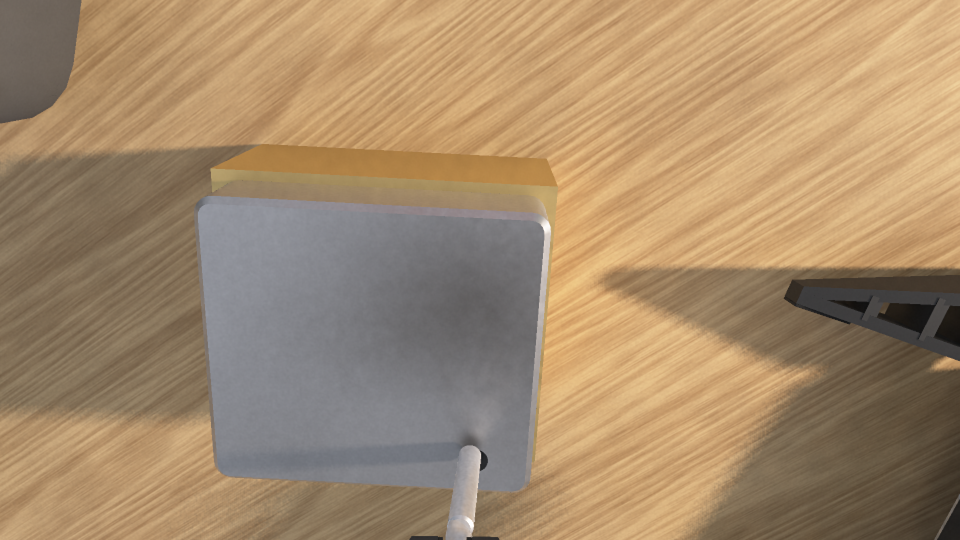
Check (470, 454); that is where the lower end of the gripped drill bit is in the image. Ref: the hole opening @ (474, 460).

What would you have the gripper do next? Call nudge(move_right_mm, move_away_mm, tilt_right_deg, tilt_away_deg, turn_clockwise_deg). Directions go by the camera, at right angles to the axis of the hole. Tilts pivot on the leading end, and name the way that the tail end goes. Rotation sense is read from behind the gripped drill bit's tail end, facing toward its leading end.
nudge(1.1, 2.6, 2, 5, 0)
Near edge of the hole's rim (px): (475, 449)
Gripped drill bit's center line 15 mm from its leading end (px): (464, 493)
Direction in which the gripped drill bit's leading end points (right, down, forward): [0.05, -0.23, 0.97]
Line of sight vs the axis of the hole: 34°
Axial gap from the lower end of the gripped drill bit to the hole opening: 0.0017 m
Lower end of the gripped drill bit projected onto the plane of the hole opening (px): (470, 449)
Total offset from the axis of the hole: 0.0028 m
